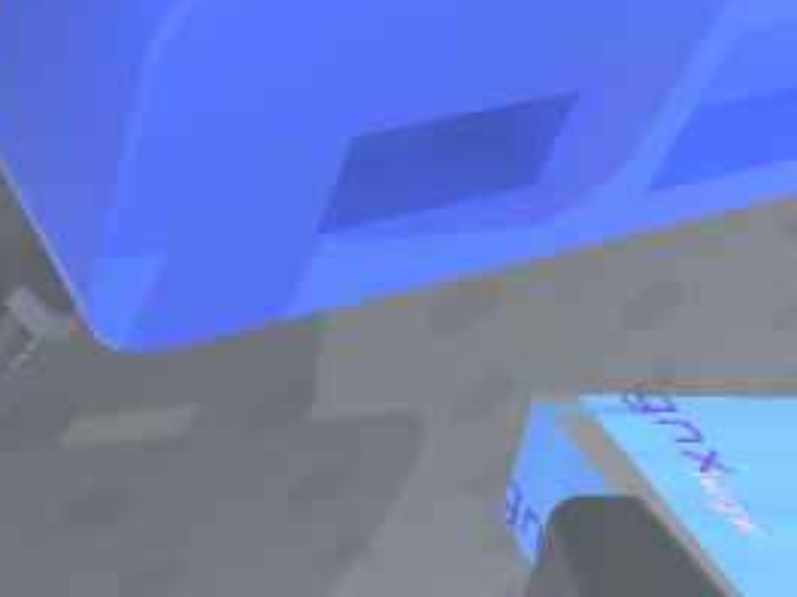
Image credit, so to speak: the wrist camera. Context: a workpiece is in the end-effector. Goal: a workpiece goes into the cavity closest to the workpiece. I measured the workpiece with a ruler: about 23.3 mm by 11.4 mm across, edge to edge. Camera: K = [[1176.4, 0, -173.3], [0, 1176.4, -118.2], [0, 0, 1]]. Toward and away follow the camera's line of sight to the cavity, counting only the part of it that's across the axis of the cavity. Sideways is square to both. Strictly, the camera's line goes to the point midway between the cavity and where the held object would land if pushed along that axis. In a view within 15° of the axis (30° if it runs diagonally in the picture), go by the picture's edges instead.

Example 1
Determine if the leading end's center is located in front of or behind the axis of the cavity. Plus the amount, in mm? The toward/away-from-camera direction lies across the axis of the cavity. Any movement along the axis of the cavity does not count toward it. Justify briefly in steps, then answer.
Leading end at [672, 456], cavity at [454, 168]
Gap along the axis ≈ 24.5 mm
Pushed straight in, it lands at [439, 207]
Its miss has a component of 21.1 px away from the viewer
Scale that way ≈ 5.74 px/mm
Offset = 21.1 / 5.74 = 3.7 mm
So: 3.7 mm behind
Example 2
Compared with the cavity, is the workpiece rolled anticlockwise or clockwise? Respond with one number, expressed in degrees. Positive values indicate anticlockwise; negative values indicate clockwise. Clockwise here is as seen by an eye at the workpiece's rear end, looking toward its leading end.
-2
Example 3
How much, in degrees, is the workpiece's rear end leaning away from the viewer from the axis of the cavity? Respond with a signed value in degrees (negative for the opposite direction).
-20
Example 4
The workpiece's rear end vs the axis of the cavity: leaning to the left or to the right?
left
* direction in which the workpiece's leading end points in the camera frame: [-0.01, -0.33, 0.94]
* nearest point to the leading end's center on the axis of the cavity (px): [698, 417]
